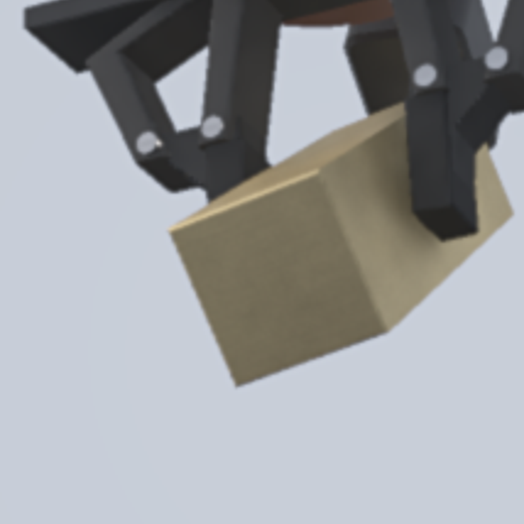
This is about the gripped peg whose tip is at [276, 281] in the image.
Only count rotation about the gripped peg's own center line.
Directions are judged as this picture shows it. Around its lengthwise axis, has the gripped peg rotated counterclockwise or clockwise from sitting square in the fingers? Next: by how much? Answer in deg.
counterclockwise, 8.0°
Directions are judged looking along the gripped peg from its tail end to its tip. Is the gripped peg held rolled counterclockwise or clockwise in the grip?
clockwise
